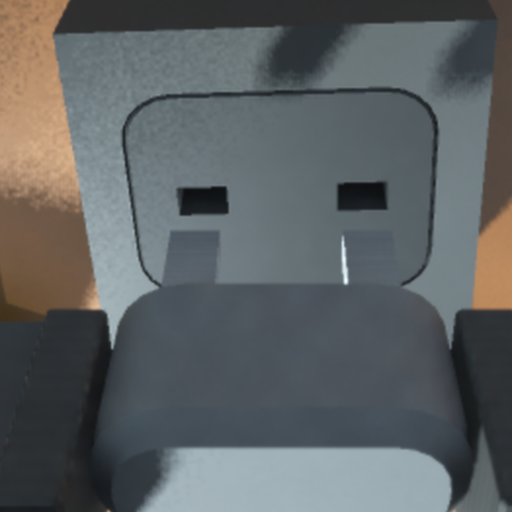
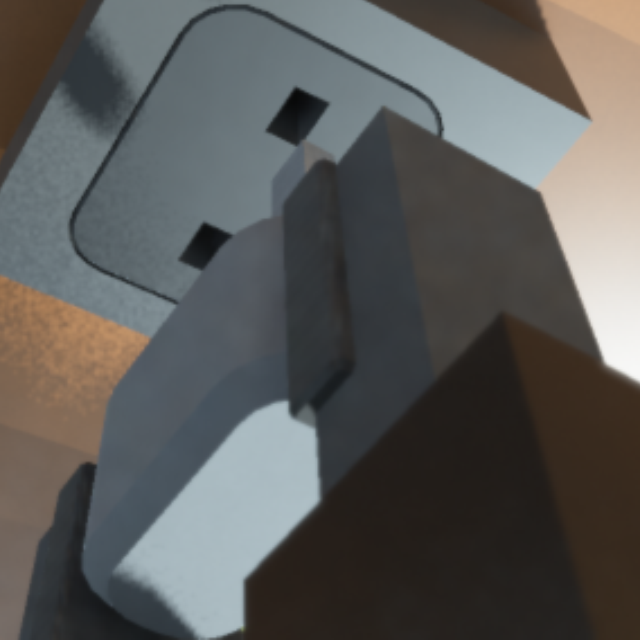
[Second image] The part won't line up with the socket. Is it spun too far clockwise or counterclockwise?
It's spun 2° too far clockwise.
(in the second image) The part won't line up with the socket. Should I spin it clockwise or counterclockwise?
Spin it 2° counterclockwise.
